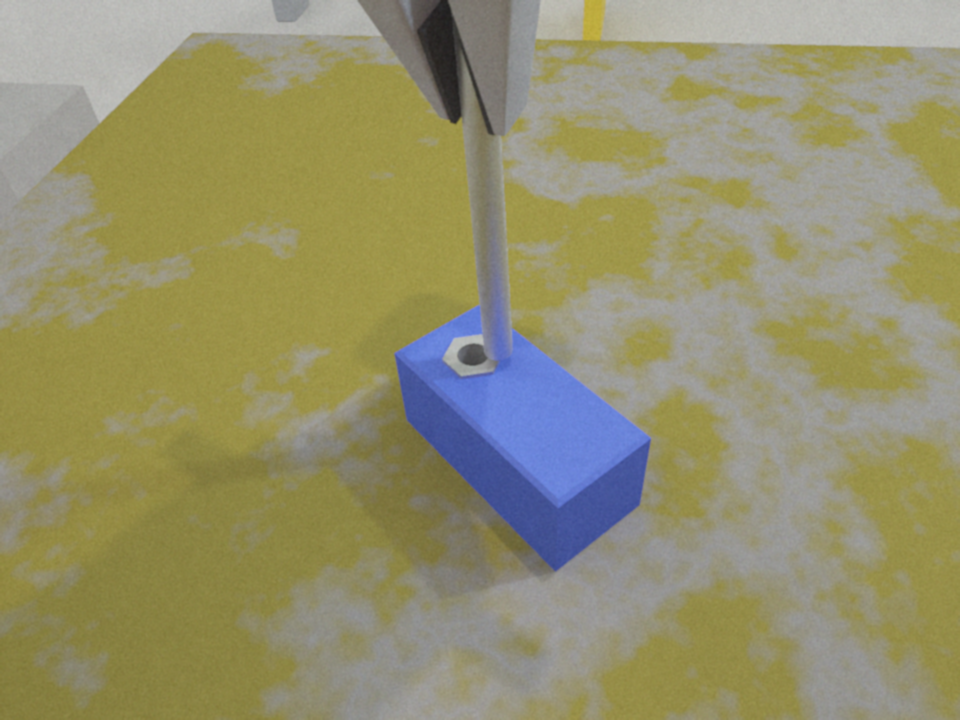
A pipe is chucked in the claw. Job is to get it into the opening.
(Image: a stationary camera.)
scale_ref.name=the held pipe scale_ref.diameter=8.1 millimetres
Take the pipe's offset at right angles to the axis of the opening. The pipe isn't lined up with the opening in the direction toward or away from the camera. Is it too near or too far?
Too near

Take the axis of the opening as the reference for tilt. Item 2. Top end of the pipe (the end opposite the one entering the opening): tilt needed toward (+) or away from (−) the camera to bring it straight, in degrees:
-2.0°

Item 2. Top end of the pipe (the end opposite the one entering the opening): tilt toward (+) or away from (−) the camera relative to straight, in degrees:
2.0°

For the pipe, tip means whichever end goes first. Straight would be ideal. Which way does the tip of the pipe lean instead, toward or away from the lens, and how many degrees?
Away from the lens, 2.0°

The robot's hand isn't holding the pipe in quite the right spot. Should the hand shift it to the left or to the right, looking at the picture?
It should shift it to the left.

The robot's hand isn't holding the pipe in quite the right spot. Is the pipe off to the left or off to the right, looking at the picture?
It's off to the right.
